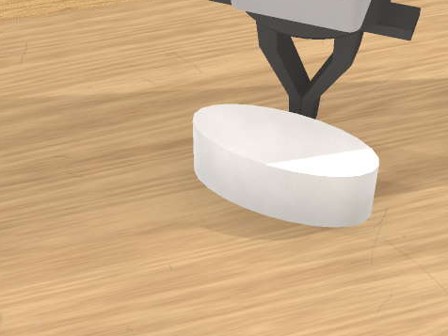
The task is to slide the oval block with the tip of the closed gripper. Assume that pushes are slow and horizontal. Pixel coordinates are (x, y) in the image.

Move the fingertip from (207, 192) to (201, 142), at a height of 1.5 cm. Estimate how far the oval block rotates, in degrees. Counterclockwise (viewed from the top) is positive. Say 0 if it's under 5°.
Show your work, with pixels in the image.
In the image, it goes mostly up.
The center of mass is at (281, 164). Projected to the push's height, it's at (281, 169).
The push's line passes left of the center of mass.
Pushing up, left of the center of mass, turns it clockwise.
Answer: -24
